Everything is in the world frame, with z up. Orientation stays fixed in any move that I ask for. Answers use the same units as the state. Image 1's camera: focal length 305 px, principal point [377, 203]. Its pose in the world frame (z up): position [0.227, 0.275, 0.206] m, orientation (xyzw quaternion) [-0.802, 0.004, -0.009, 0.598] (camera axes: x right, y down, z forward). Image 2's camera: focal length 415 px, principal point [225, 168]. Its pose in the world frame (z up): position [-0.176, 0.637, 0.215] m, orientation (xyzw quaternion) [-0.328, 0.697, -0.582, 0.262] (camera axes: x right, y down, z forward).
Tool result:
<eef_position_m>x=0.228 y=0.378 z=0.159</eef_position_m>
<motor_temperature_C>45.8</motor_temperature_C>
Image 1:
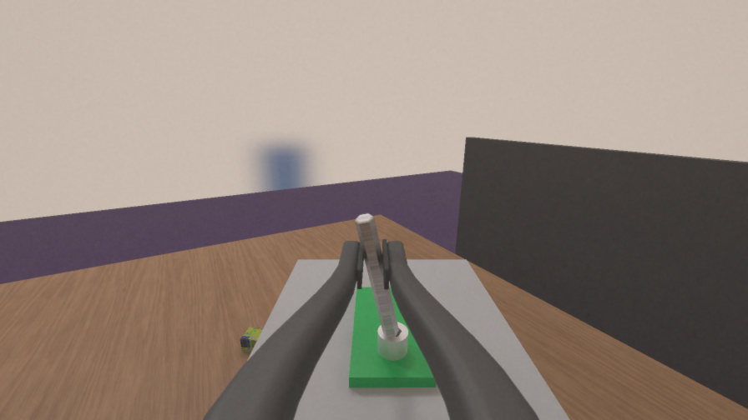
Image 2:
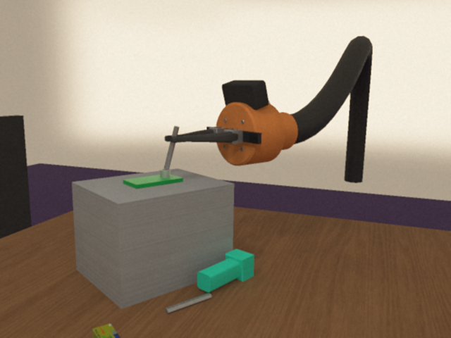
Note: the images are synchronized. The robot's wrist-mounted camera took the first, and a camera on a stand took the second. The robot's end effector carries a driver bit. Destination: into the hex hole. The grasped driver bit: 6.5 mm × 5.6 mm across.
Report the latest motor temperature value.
45.8 C

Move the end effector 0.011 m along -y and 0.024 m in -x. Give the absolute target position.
x=0.204 y=0.367 z=0.159
